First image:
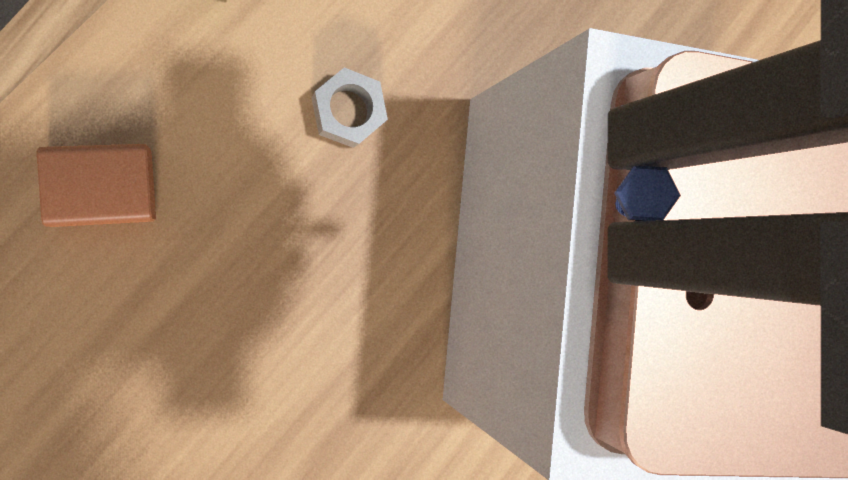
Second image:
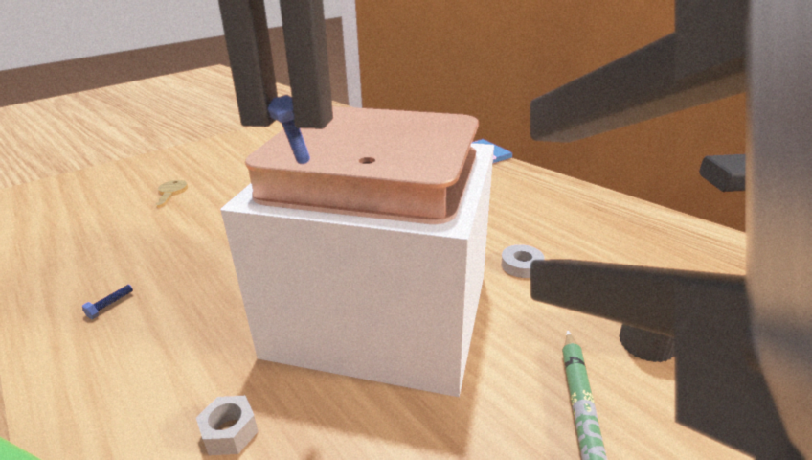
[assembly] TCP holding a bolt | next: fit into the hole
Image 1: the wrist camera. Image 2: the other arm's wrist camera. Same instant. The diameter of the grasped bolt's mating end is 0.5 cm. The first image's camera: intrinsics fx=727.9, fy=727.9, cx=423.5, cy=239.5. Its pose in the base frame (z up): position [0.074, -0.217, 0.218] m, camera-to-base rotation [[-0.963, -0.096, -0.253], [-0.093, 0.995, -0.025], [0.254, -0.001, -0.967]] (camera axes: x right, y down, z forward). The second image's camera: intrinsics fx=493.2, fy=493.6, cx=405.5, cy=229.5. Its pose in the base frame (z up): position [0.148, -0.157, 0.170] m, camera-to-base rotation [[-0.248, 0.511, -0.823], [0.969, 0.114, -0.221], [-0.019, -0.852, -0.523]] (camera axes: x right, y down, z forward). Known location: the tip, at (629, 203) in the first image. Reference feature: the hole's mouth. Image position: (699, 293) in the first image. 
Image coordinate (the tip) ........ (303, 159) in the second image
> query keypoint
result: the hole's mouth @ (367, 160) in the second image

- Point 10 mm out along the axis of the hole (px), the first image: (734, 297)
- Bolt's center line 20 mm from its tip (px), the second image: (286, 114)
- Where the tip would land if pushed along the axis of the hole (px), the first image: (606, 205)
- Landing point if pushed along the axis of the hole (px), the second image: (306, 181)
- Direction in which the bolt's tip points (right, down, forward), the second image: [0.09, 0.57, 0.82]
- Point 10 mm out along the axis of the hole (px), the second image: (365, 134)
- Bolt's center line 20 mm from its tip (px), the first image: (645, 195)

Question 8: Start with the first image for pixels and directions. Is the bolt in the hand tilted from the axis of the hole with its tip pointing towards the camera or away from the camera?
Away

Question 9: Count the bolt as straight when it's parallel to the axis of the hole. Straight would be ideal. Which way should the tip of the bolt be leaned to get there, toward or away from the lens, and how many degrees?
Toward the lens, 24°

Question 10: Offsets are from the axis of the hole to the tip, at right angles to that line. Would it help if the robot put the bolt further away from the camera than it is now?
Yes
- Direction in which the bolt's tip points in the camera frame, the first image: [0.16, 0.01, 0.99]

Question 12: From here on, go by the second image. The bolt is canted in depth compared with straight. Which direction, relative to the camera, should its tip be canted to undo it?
Toward the camera

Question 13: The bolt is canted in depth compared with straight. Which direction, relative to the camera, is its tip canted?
Away from the camera
